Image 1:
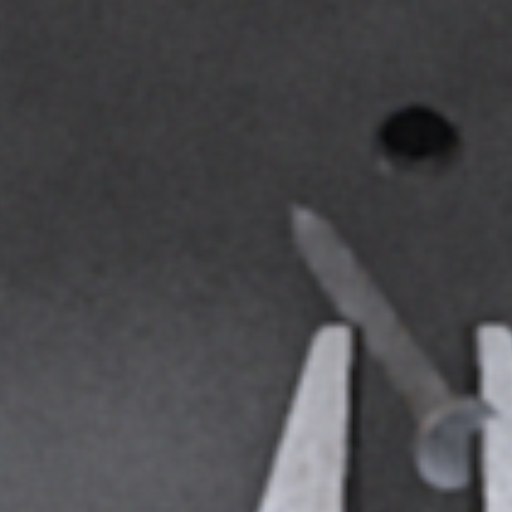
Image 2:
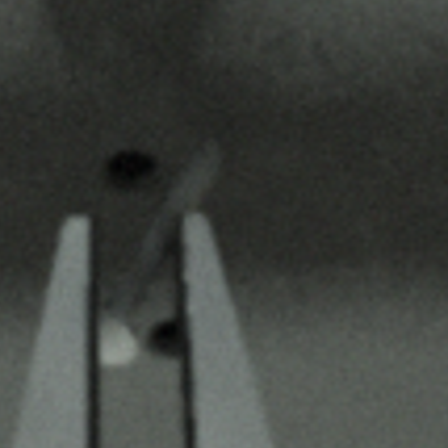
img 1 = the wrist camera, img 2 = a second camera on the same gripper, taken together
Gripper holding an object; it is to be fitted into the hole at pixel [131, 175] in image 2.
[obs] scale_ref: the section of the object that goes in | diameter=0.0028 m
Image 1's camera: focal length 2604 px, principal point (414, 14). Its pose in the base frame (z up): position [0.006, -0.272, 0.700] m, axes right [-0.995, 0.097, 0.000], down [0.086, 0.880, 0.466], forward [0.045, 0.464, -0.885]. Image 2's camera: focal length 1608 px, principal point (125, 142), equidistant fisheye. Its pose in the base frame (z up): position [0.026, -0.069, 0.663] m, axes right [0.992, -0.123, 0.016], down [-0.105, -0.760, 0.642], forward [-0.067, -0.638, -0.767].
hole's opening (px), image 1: (417, 144)
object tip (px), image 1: (293, 207)
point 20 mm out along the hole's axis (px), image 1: (417, 301)
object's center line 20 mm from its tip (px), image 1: (400, 357)
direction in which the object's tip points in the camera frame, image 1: [-0.39, -0.44, 0.81]
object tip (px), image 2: (220, 135)
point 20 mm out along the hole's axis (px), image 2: (135, 316)
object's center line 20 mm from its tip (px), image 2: (147, 263)
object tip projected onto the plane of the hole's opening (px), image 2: (220, 133)
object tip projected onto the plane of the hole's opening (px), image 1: (293, 205)

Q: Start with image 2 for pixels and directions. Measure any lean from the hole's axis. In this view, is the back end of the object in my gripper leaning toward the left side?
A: Yes

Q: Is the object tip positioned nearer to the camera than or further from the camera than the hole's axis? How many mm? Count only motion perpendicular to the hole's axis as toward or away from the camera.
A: nearer, 5 mm

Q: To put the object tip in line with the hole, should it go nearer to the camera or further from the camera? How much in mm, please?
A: further, 5 mm

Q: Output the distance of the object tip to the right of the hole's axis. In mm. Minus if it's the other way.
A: 9

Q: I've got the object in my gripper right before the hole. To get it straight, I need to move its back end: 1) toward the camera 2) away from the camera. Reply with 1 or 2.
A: 2

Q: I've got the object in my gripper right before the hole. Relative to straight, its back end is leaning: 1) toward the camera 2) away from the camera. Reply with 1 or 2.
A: 1

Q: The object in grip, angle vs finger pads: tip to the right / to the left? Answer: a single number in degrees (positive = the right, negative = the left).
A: 23.1

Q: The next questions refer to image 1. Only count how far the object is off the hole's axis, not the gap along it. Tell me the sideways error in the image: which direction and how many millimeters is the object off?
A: Left, 9 mm

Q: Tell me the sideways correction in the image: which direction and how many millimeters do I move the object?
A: Right, 9 mm

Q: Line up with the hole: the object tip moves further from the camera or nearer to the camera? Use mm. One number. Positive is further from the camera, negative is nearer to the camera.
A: -6

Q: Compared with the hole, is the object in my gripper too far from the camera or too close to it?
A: It's too far from the camera.
